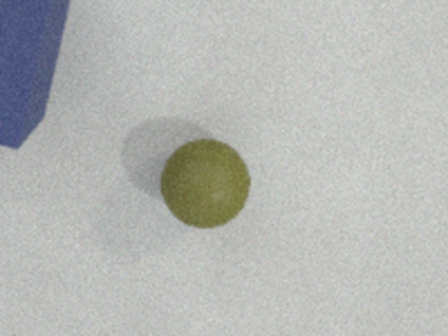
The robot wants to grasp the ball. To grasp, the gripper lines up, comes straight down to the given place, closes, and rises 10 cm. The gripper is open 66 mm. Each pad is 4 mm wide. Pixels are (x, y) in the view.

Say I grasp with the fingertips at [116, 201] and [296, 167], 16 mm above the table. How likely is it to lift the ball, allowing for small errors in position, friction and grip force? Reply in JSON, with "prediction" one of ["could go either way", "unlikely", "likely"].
{"prediction": "likely"}
